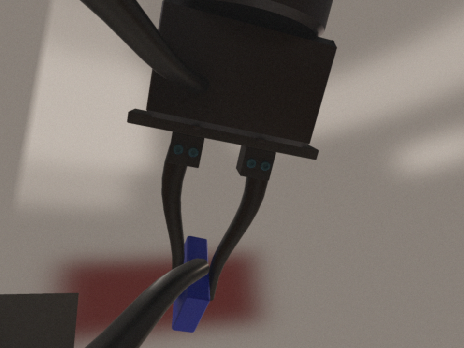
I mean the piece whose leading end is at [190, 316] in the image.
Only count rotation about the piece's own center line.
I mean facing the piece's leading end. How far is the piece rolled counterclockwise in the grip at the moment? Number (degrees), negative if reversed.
-6

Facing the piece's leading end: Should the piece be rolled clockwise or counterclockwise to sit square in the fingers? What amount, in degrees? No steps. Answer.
counterclockwise, 6°
